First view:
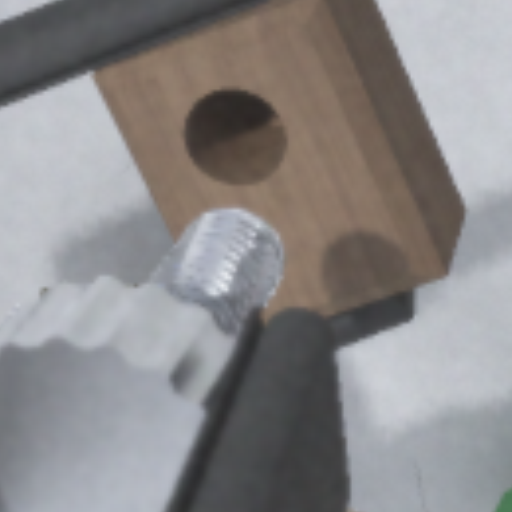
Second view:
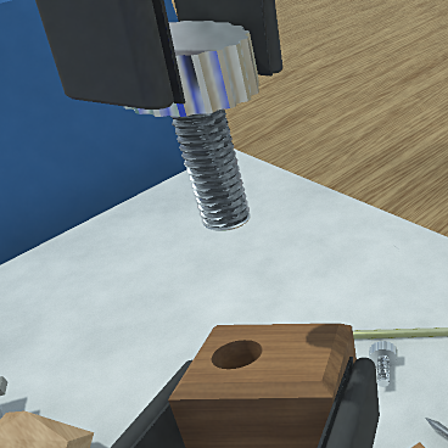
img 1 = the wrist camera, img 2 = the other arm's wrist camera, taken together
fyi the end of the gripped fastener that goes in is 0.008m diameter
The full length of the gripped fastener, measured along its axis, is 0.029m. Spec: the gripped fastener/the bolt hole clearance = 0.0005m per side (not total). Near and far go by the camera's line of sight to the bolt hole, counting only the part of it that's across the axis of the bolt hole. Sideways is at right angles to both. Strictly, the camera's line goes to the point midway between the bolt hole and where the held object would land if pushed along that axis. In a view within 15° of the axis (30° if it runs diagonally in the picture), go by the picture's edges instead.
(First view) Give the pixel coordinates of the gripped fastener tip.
[236, 252]

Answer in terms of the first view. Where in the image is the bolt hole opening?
[235, 137]

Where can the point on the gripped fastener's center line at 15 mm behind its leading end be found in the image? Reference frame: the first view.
[165, 355]

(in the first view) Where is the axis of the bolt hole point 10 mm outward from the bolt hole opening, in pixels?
[207, 180]

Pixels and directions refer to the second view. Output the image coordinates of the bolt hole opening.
[237, 354]

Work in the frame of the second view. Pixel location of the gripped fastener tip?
[227, 220]

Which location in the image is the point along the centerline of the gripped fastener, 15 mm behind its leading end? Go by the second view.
[204, 135]

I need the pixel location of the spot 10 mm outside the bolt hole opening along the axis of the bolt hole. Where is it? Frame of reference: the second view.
[224, 308]

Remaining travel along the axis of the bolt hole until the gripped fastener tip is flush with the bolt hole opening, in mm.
24.4 mm

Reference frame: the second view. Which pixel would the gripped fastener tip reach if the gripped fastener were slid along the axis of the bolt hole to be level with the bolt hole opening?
[255, 337]

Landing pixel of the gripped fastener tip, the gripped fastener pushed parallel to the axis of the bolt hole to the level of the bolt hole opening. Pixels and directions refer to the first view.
[299, 138]

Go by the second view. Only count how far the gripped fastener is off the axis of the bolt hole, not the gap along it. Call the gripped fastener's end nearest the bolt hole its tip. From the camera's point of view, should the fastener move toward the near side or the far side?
Toward the near side.

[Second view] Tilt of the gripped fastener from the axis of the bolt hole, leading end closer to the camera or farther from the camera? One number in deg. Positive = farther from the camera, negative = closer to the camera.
7

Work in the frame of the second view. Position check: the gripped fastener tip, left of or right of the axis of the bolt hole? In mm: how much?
3.9 mm right

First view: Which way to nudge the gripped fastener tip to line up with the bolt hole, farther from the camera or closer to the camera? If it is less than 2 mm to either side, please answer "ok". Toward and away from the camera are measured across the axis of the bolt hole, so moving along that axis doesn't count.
Farther

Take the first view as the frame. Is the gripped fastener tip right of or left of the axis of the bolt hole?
Right

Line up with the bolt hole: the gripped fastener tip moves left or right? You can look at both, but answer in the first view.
Left
